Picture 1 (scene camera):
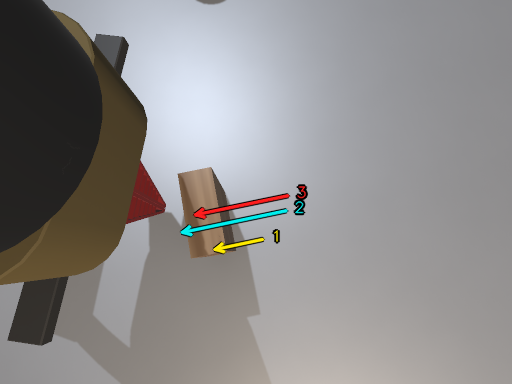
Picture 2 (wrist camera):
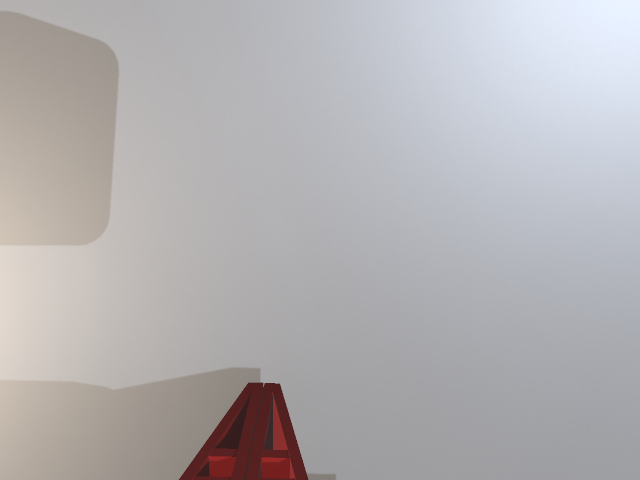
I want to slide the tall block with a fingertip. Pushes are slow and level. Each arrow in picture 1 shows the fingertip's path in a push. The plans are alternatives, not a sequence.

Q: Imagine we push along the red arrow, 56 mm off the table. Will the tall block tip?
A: Yes.

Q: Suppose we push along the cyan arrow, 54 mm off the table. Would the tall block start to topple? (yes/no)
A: yes
